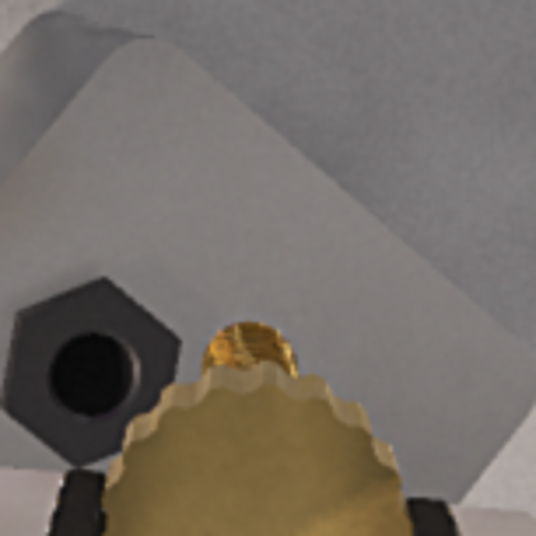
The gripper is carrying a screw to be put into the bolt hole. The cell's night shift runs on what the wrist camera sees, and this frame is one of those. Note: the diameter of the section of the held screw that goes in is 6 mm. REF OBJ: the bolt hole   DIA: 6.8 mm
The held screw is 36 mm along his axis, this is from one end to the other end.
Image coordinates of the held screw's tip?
[249, 366]
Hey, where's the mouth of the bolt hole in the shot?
[94, 376]
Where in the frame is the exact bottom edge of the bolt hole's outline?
[94, 417]
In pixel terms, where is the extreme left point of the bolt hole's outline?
[53, 378]
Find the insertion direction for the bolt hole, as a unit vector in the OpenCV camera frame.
[-0.23, -0.07, 0.97]
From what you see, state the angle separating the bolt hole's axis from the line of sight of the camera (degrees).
18 degrees
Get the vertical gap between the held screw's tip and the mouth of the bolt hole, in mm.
41.8 mm
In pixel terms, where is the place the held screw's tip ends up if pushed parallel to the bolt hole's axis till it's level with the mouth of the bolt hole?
[104, 254]
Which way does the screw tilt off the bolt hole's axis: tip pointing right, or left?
Right
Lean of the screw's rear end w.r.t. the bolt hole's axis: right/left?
Left
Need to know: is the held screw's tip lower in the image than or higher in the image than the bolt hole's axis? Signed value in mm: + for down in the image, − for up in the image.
-9.9
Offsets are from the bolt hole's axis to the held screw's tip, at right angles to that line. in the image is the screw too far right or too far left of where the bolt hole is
too far right
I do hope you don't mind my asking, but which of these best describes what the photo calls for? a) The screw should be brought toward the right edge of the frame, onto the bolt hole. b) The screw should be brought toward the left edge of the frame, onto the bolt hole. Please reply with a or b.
b
